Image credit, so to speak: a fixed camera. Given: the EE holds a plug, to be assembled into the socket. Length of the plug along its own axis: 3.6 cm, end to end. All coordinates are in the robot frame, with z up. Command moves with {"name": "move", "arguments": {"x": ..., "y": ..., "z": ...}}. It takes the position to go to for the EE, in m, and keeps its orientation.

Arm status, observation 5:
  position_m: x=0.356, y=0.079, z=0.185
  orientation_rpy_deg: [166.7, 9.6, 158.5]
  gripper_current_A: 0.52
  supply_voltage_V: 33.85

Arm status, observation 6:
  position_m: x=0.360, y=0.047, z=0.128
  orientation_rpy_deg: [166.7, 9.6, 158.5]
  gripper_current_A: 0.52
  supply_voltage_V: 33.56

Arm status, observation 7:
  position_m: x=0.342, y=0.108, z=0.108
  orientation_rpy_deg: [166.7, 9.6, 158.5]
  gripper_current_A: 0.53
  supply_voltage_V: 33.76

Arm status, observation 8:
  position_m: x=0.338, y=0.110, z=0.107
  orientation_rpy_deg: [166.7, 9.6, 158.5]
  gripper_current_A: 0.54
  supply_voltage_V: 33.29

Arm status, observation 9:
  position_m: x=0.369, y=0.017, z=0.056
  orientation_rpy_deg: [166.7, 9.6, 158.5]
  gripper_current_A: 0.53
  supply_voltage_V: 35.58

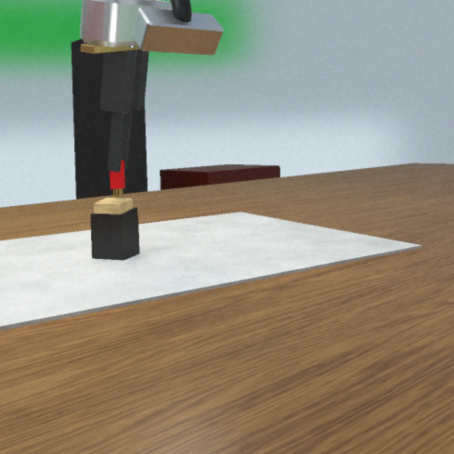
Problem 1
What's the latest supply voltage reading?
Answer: 35.58 V

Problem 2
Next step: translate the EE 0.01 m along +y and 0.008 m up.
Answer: {"name": "move", "arguments": {"x": 0.369, "y": 0.027, "z": 0.064}}
